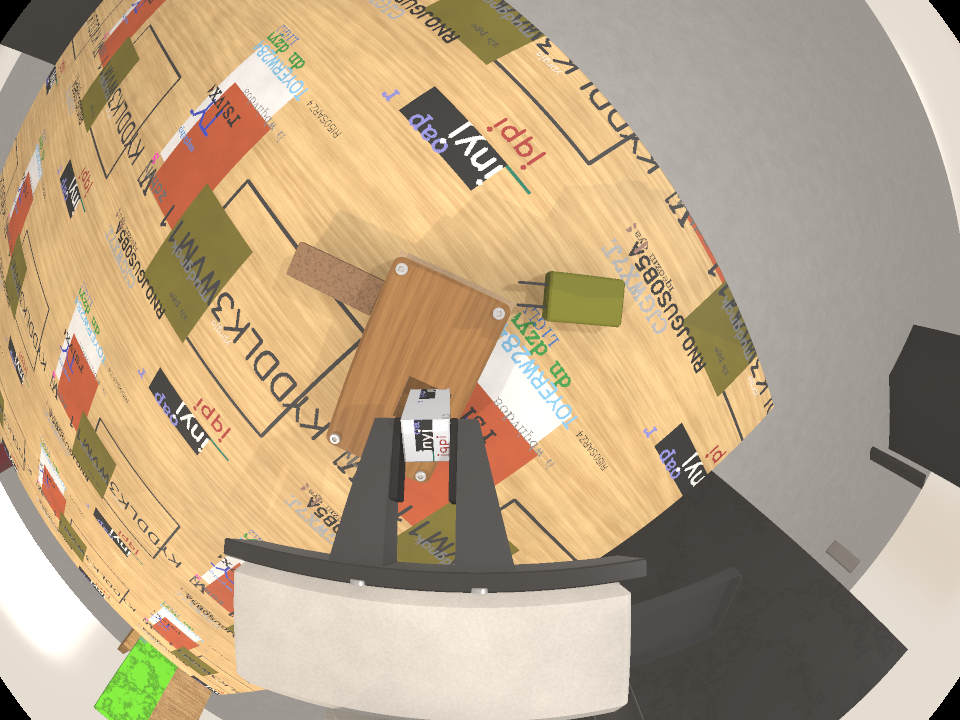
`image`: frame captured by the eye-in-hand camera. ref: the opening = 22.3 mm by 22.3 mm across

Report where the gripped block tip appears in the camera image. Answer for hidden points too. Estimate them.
(430, 406)
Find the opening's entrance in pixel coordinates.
(421, 405)
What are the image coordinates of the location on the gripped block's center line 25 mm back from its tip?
(426, 435)
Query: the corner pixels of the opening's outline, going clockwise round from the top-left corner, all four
(409, 375), (452, 394), (433, 433), (392, 415)
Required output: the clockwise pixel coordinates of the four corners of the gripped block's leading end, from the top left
(412, 390), (448, 389), (449, 422), (414, 423)
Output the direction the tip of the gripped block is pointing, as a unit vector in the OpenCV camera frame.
[-0.08, -0.25, 0.97]
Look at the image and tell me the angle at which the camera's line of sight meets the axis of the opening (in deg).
20 degrees
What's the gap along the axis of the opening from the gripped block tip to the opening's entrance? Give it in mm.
33.5 mm
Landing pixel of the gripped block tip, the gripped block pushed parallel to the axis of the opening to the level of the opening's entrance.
(436, 382)
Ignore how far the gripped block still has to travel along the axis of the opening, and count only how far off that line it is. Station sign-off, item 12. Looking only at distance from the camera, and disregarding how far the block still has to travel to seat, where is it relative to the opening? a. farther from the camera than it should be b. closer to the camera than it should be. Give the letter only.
b
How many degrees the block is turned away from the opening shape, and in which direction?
26° counterclockwise
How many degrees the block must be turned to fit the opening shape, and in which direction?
26° clockwise
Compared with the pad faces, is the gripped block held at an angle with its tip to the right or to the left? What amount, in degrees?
left, 4 degrees
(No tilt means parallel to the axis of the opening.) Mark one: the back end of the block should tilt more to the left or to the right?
left
